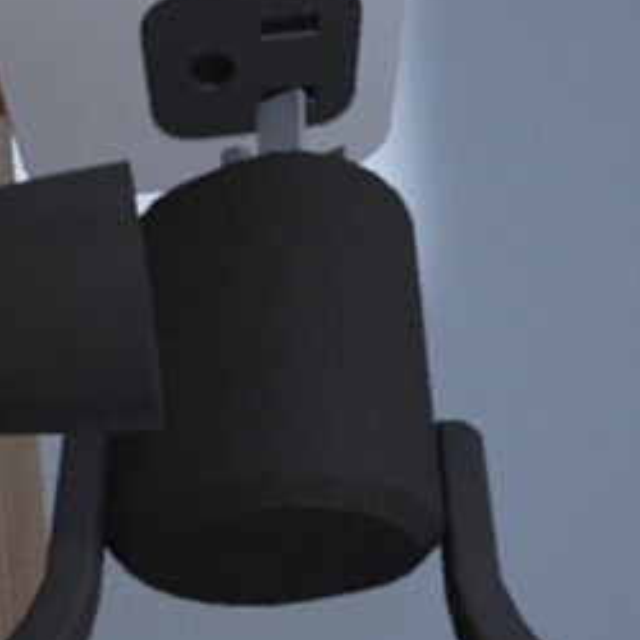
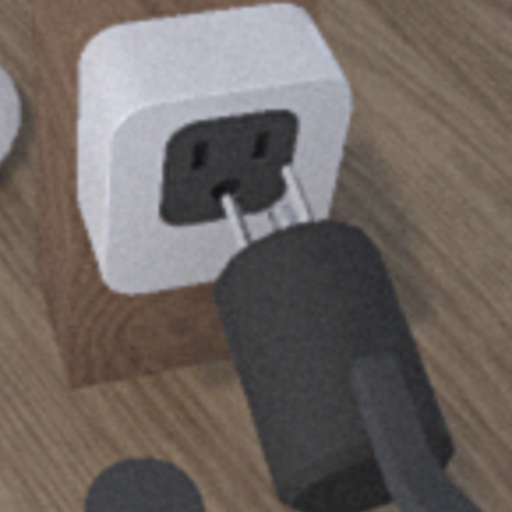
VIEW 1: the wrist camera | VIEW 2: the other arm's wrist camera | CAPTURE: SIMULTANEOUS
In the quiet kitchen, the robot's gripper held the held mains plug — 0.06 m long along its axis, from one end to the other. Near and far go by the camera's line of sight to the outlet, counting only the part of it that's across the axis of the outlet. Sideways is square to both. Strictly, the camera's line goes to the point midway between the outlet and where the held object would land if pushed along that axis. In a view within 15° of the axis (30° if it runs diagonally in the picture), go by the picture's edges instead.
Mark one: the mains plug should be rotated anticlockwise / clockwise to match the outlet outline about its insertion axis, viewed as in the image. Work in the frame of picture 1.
clockwise
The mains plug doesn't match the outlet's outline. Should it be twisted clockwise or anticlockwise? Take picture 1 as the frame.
clockwise
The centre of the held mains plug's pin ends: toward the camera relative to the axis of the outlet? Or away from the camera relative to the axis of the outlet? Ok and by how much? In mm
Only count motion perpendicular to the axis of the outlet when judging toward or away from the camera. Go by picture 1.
Away, 4.9 mm
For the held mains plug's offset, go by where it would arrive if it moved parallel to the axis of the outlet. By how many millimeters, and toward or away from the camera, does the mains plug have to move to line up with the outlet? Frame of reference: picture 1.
4.9 mm toward the camera.
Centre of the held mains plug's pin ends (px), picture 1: (272, 140)
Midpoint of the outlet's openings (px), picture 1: (252, 66)
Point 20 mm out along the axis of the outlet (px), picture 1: (275, 172)
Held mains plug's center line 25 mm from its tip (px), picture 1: (272, 287)
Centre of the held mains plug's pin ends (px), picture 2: (269, 197)
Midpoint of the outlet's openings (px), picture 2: (229, 170)
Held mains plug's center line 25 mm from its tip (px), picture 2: (310, 309)
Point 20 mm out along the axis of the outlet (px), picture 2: (262, 245)
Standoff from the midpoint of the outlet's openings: 9.8 mm
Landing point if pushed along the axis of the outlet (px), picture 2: (252, 162)
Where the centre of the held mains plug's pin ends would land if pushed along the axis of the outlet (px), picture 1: (261, 91)
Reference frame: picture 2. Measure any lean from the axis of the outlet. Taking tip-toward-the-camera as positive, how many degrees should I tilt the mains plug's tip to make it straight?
-8 degrees
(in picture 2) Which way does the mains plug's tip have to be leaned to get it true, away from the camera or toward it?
Away
